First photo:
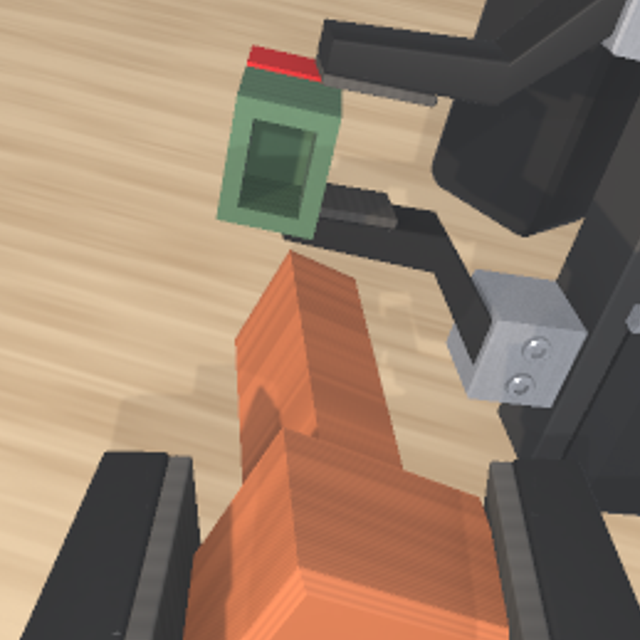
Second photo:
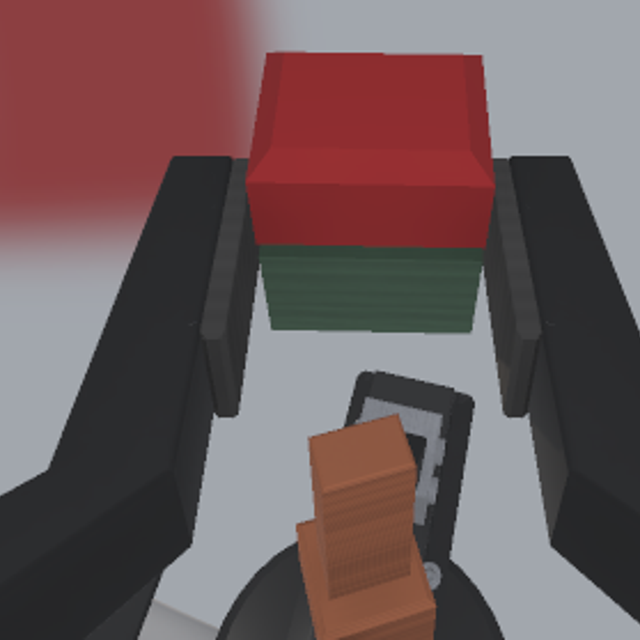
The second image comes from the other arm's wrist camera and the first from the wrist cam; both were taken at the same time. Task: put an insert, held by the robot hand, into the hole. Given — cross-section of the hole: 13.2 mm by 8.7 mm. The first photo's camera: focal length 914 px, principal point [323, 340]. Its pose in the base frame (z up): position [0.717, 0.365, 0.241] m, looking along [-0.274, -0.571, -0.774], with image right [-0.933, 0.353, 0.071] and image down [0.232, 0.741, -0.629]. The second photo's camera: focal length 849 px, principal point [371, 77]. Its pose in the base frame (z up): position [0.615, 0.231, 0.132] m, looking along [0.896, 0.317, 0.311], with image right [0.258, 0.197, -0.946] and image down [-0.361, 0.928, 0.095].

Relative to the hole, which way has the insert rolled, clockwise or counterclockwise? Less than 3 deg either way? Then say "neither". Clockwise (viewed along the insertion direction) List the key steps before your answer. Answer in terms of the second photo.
Across its tip, its midline runs from [318, 461] to [403, 438]
Matched to the hole, that would run from [317, 448] to [405, 450]
So it's rolled about 18° clockwise
=> Clockwise
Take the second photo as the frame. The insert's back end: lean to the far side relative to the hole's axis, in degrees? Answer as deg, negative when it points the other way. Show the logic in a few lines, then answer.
Tip at [361, 449]
30 mm back along its center line: [363, 558]
If it were straight, that would be at [363, 528]
The difference has a component of 30.4 px to the near side
At about 7.41 px/mm, that's 30.4 / 7.41 = 4.1 mm
Its back end leans asin(4.1 / 30) = 8° that way, so its tip points to the far side
=> -8
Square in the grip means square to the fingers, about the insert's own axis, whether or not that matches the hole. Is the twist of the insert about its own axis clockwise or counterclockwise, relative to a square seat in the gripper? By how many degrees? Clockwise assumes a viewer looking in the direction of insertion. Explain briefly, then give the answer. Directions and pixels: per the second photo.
Across its tip, its midline runs from [318, 461] to [403, 438]
Square in the fingers, that would run from [319, 439] to [404, 460]
So it's rolled about 30° clockwise
=> 30 deg clockwise
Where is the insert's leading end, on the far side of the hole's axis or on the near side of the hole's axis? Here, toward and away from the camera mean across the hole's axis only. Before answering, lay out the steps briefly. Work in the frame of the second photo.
The second photo: tip at [361, 449], hole at [372, 266]
The first photo: tip at [293, 306], hole at [276, 170]
Let g be the gap along the axis, d the offset away from the second photo's camera, and s the offset to the right in the second photo
s ≈ -1.6 mm
In the second photo it looks 22.3 mm out along the axis: 0.53 g - 0.85 d - 0.01 s = 22.3
In the first photo it looks 4.1 mm across the axis (right is positive): -1.0 d - 0.08 s = 4.1
Solving: g = 35.7 mm, d = -4.0 mm
=> Near side
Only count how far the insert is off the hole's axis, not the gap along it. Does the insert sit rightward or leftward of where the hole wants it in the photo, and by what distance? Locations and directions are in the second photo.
Leftward, 1.6 mm
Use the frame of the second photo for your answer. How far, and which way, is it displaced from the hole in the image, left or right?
1.6 mm left
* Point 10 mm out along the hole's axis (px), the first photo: [271, 202]
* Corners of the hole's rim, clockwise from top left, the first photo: [253, 118], [317, 132], [298, 219], [237, 206]
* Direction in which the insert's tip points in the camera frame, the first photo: [-0.11, -0.59, 0.80]
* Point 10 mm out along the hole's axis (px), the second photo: [373, 317]
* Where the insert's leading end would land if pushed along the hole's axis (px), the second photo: [356, 302]
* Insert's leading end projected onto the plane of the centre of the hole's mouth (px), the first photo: [307, 167]
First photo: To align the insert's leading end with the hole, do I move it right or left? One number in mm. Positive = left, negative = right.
+4.1
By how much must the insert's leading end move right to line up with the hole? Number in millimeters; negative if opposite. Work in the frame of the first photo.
-4.1
